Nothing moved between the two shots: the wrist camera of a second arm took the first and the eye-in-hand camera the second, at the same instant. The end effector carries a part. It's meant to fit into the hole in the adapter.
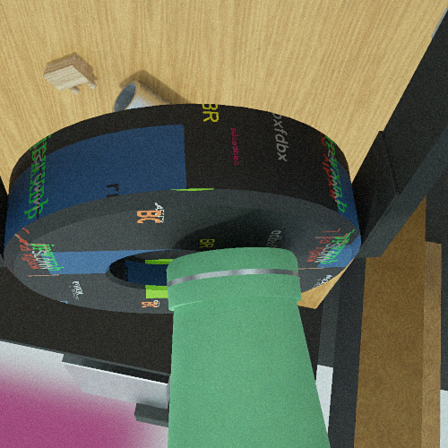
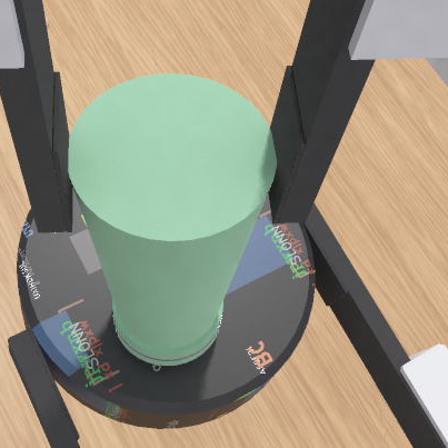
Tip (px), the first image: (230, 259)
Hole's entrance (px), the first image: (170, 272)
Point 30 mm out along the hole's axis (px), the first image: (175, 398)
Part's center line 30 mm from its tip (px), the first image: (243, 399)
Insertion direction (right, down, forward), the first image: [-0.04, -0.91, 0.41]
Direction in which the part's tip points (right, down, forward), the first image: [-0.06, -0.96, 0.27]
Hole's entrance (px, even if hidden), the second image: (181, 253)
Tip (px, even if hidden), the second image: (167, 316)
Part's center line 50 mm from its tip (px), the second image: (170, 216)
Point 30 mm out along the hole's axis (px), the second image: (196, 207)
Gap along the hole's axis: 2.3 mm
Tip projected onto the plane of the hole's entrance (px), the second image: (166, 318)
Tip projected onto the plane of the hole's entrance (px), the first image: (229, 250)
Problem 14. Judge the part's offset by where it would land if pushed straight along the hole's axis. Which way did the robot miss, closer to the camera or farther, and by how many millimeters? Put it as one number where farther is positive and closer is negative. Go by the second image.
-19.8 mm
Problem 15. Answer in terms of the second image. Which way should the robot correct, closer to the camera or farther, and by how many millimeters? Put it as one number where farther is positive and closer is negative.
+19.8 mm
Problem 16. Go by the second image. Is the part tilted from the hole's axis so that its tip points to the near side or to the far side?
Near side
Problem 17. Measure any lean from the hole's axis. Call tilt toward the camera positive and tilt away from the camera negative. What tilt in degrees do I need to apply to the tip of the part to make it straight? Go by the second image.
-4.7°
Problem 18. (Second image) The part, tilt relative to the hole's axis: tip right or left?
Right
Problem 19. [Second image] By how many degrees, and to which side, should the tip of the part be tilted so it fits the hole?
7.6° to the left
